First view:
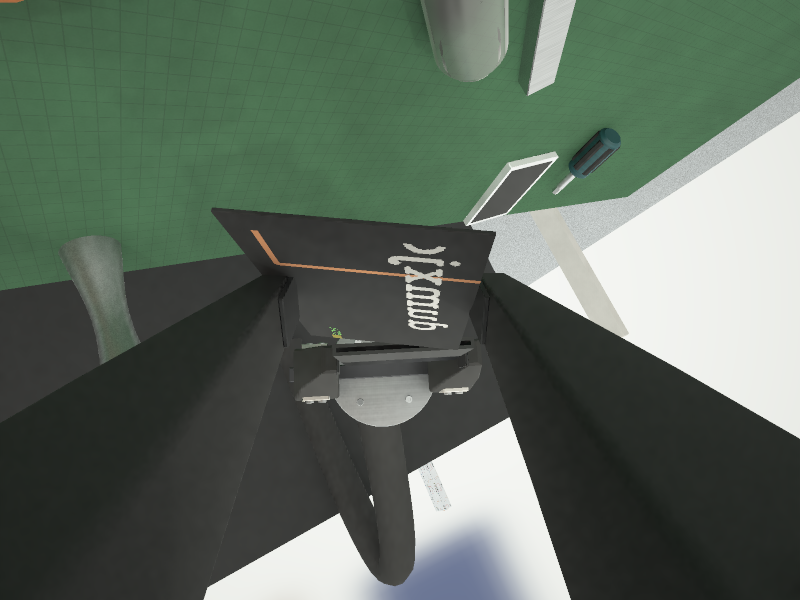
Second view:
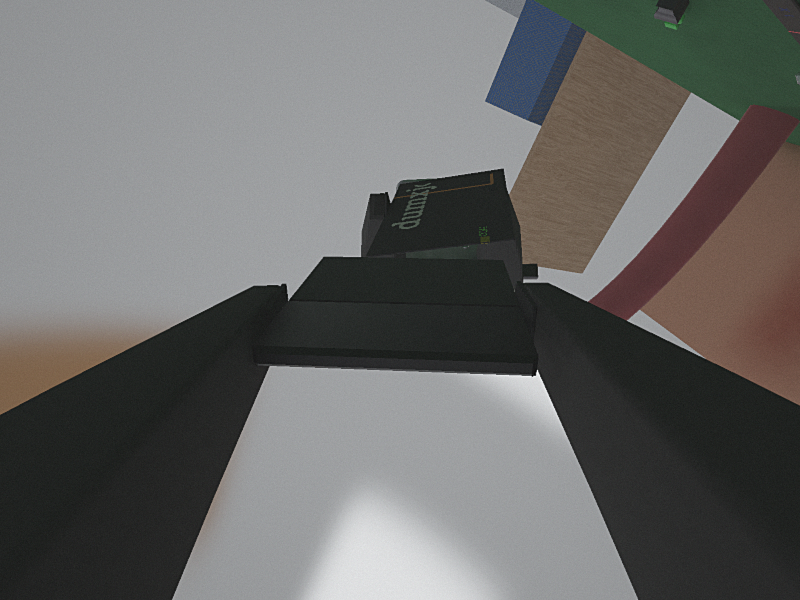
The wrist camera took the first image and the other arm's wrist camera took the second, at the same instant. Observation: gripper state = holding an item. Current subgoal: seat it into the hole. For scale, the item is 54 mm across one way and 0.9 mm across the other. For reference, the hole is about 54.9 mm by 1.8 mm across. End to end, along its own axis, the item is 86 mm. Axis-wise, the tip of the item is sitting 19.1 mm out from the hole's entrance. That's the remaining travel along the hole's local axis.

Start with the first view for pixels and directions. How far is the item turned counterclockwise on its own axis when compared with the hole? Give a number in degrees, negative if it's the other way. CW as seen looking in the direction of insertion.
-10

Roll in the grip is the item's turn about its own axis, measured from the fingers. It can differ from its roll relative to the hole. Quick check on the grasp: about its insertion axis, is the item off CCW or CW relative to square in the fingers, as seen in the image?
CW

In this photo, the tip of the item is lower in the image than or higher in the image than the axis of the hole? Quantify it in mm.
0 mm

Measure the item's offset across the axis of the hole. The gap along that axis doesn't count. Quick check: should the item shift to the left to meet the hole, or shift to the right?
It should shift to the right.

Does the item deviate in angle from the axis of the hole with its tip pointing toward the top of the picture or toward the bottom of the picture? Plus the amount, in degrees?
8 deg down

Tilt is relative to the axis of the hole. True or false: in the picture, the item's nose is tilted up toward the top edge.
False

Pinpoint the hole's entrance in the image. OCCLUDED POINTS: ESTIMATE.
(403, 346)

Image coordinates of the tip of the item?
(383, 341)

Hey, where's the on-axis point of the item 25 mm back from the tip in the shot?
(378, 320)

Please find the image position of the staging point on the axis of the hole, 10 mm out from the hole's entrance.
(404, 343)

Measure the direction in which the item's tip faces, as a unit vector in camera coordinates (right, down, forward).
[0.03, 0.34, 0.94]

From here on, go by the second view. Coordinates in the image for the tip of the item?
(437, 248)

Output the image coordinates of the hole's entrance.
(412, 265)

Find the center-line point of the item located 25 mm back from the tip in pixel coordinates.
(442, 221)

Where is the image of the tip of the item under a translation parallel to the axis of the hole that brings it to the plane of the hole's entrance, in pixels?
(436, 265)

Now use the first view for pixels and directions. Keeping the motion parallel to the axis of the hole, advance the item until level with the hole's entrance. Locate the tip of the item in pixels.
(384, 347)
